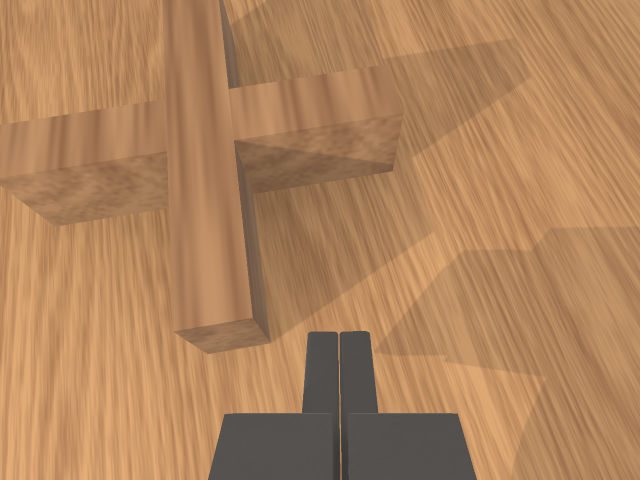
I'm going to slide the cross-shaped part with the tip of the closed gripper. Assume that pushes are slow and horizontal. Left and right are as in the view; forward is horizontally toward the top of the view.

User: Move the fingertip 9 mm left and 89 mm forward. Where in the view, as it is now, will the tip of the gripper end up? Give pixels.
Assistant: (302, 37)

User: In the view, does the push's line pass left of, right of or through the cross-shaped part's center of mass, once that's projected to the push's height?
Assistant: Right of it

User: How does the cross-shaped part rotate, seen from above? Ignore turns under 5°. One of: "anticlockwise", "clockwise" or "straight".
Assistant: anticlockwise
